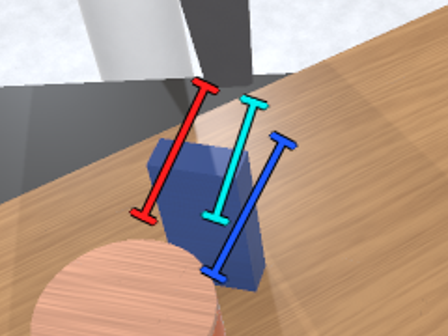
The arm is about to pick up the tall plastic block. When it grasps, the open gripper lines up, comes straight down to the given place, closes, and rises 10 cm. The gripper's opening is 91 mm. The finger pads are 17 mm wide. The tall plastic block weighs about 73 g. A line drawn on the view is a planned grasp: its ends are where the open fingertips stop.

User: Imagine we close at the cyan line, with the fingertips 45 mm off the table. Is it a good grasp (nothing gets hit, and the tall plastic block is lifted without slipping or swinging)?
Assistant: No.
